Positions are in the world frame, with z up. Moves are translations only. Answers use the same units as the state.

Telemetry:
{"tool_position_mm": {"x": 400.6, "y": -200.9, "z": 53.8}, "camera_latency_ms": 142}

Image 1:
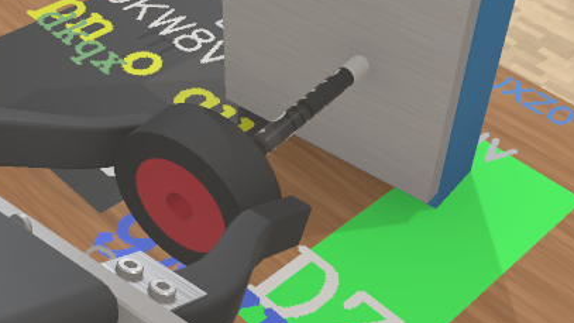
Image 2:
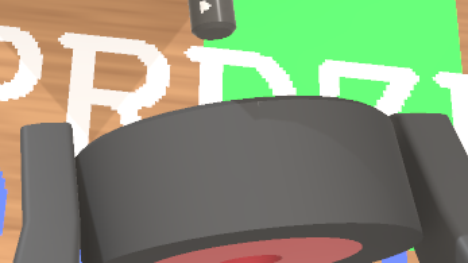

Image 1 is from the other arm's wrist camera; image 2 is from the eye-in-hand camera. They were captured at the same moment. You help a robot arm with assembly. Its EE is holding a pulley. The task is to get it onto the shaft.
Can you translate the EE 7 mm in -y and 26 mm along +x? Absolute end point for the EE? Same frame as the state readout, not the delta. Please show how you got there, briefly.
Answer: Now at {"x": 400.6, "y": -200.9, "z": 53.8}
Move by {"x": 26.0, "y": -7.0, "z": 0.0}
x: 400.6 + 26.0 = 426.6
y: -200.9 - 7.0 = -207.9
z: 53.8 + 0.0 = 53.8
Answer: {"x": 426.6, "y": -207.9, "z": 53.8}

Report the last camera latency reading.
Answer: 142 ms
